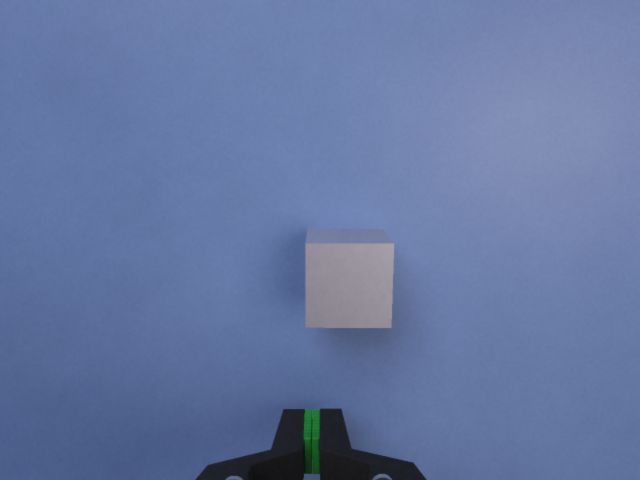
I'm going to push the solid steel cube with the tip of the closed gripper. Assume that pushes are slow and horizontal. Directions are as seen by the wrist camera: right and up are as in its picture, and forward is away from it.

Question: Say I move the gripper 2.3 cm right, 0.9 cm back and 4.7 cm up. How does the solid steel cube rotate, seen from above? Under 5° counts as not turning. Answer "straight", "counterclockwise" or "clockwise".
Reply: counterclockwise

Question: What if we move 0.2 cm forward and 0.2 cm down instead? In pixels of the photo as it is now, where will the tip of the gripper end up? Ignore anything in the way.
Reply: (312, 430)

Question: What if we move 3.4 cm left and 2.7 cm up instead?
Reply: (211, 344)
